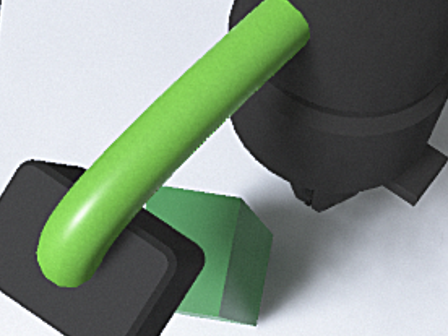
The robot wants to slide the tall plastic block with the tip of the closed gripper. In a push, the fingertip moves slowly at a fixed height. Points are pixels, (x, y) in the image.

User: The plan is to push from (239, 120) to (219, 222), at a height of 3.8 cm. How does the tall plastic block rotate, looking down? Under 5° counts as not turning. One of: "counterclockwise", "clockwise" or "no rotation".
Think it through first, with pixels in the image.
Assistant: In the image, it goes mostly down.
The center of mass is at (209, 263).
The push's line passes through the center of mass.
Pushing down, through the center of mass, slides it with almost no turn.
Answer: no rotation
